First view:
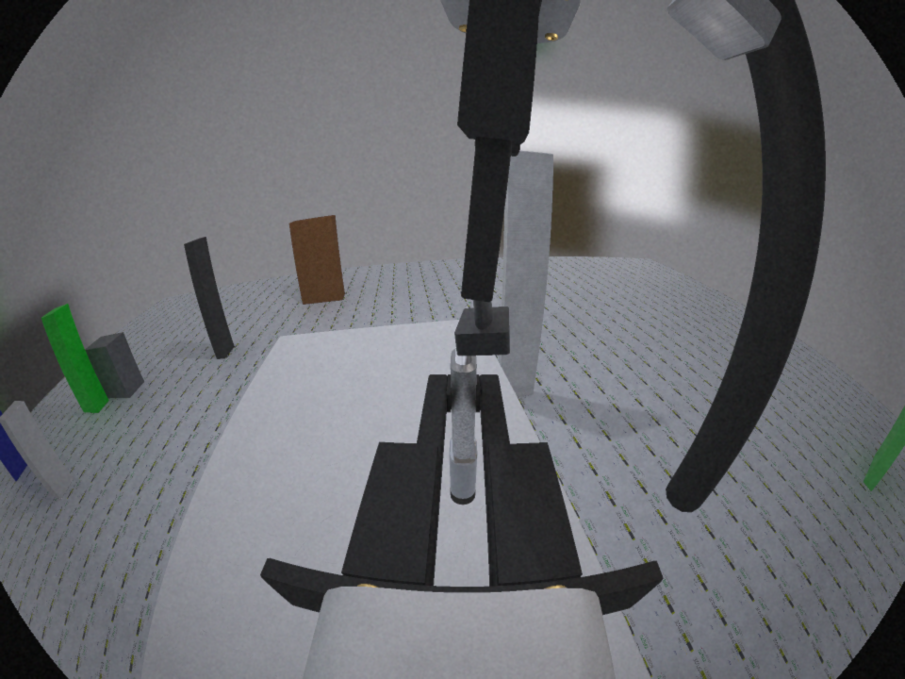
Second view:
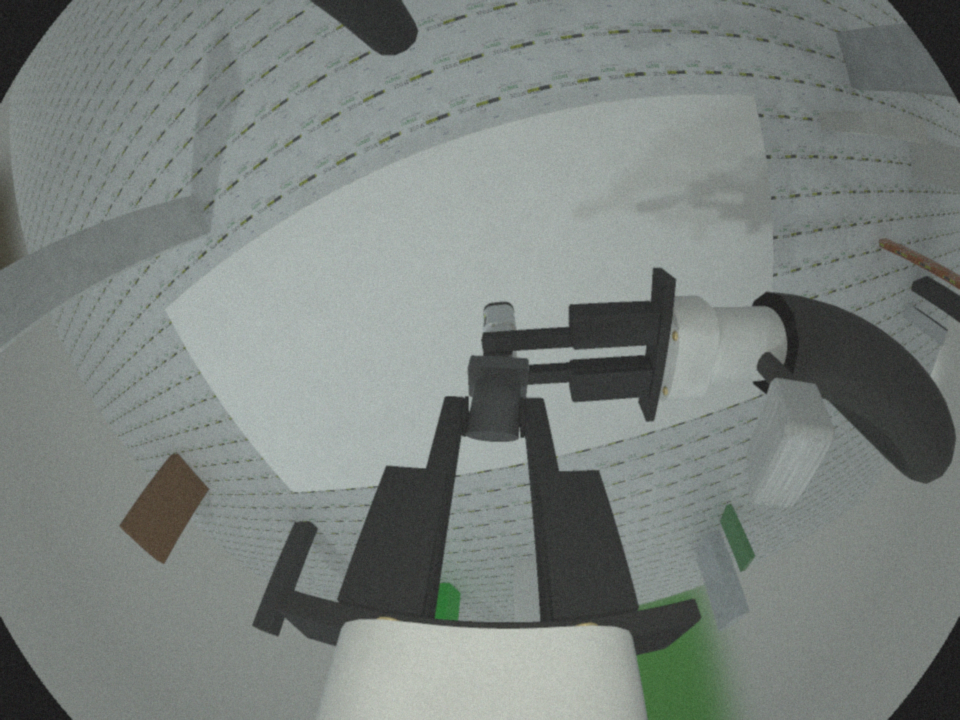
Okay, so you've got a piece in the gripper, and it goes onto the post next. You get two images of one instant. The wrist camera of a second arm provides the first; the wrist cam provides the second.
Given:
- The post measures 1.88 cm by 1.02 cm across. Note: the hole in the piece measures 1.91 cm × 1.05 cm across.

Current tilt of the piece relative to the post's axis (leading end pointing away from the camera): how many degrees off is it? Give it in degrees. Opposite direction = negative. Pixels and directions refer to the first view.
-5.0

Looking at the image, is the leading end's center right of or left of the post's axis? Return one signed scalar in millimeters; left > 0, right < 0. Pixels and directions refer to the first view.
-8.4

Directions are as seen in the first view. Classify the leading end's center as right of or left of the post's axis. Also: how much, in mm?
Right, 8.4 mm

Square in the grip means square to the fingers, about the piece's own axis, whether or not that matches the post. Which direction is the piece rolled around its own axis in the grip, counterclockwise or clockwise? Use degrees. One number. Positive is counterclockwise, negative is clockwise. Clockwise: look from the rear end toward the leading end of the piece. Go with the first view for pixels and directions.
0.1

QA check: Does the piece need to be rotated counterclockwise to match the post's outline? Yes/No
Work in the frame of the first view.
Yes

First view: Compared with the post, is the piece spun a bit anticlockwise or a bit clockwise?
clockwise
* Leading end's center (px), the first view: [485, 339]
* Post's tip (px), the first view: [463, 354]
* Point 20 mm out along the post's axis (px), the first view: [463, 307]
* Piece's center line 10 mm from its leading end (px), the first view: [483, 315]
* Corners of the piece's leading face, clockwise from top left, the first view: [465, 327], [509, 325], [510, 355], [456, 356]
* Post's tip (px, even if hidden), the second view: [501, 379]
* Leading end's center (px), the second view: [498, 372]
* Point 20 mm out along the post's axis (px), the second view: [502, 403]
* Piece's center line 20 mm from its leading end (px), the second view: [495, 401]
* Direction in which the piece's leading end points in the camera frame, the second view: [0.11, -0.59, 0.80]
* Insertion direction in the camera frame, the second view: [0.03, -0.51, 0.86]
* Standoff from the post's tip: 6.5 mm
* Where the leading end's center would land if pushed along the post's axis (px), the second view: [498, 364]
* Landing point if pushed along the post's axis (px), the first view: [485, 354]

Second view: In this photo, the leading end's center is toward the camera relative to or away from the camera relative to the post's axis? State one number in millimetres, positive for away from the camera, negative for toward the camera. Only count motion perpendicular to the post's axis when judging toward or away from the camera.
-8.4

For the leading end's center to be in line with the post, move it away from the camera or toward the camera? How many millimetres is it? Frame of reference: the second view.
Away, 8.4 mm
